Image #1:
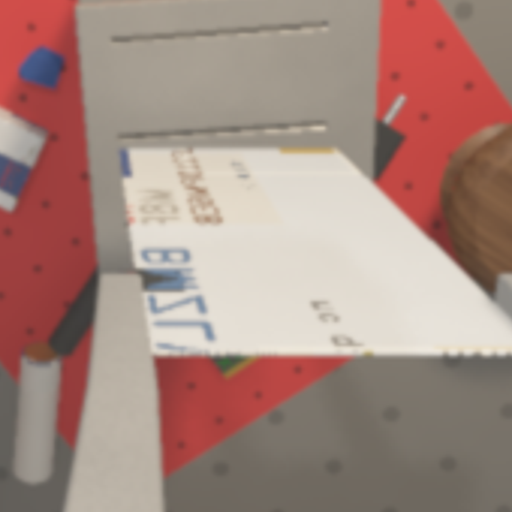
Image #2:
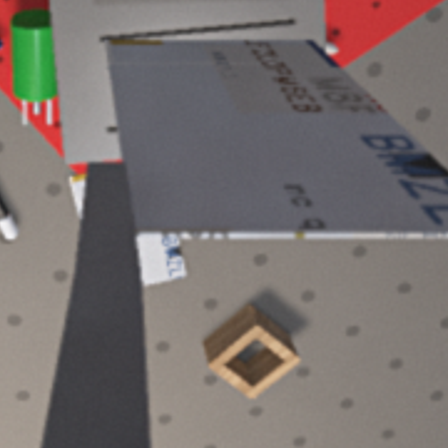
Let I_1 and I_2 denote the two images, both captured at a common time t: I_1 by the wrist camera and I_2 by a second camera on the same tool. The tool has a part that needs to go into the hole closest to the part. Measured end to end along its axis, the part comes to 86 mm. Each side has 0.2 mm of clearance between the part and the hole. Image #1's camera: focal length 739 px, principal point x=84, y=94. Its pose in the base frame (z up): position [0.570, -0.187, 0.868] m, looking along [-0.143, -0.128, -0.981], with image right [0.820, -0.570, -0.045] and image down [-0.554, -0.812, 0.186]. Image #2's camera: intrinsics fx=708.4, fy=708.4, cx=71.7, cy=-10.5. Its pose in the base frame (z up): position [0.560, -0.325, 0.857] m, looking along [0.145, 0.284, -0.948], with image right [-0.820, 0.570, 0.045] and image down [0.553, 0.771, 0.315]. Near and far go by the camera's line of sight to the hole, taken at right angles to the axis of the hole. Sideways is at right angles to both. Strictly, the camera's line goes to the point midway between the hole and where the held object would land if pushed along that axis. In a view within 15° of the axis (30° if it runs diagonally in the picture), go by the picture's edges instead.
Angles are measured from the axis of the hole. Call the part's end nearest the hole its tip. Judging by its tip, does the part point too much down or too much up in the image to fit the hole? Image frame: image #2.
up
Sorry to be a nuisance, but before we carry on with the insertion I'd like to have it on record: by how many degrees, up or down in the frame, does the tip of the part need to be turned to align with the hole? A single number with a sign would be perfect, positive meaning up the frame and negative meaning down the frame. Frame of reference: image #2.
-4°
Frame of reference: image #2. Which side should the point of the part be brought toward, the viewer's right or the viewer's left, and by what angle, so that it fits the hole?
The viewer's left, 2°
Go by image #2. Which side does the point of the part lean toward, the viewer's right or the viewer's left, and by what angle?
The viewer's right, 2°
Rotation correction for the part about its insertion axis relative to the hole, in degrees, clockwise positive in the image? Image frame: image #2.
-5
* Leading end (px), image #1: x=227, y=149
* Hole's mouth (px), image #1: x=220, y=131
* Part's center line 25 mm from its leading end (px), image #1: x=248, y=187
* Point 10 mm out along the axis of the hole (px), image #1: x=226, y=146
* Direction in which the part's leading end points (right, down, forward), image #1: [0.00, -0.25, 0.97]
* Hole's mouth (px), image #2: x=198, y=29
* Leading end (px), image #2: x=209, y=41
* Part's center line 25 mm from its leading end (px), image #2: x=229, y=77
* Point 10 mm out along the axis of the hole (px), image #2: x=206, y=38
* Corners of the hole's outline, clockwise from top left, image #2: x=104, y=35, x=291, y=19, x=291, y=23, x=105, y=40
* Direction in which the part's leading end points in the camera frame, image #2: [0.00, -0.25, 0.97]
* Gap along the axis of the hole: 12.5 mm
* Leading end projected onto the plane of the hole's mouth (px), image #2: x=198, y=30
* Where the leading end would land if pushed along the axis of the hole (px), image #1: x=220, y=131
